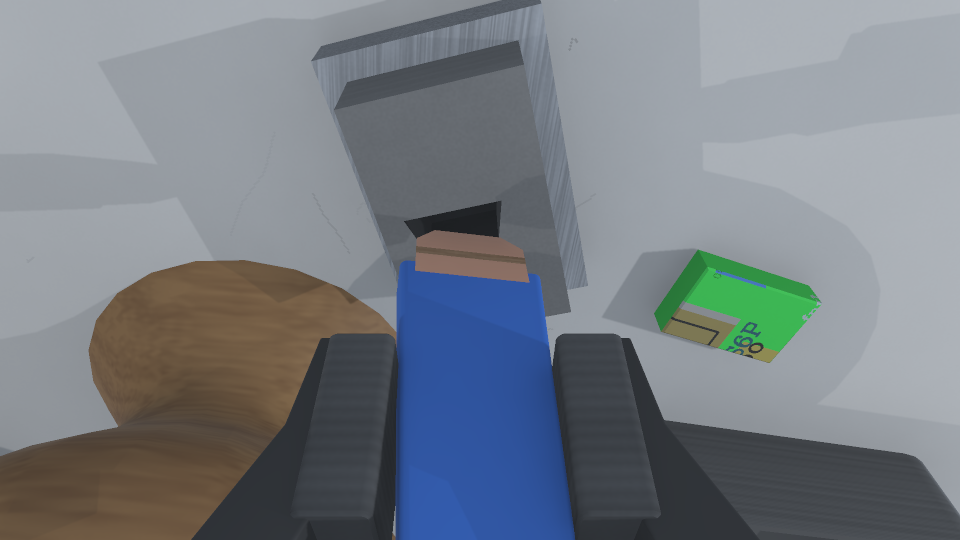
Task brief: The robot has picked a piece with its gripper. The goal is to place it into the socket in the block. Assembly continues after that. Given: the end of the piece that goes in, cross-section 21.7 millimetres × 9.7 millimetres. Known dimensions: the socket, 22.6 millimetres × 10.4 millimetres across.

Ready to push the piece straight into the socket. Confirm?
Not yet. Swing the piece's rear end 2° to the left, pivoting on its leading end. Twist it 23° anticlockwise, as seen from its rear end. Move the piece 1.8 mm to the left and 1.6 mm further from the camera. Then guide it straight in.

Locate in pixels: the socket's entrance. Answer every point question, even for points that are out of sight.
(457,230)

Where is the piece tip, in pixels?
(465,246)

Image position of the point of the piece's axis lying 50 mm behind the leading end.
(477,429)

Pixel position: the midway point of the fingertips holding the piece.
(475,375)

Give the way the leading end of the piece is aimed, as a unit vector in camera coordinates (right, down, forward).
[-0.05, -0.57, 0.82]

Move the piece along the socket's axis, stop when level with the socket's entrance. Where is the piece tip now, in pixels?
(465,224)

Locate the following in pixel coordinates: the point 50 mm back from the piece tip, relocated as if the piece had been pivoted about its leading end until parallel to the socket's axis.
(464,431)

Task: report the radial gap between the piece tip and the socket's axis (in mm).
2.4 mm

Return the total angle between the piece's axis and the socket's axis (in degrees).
2°
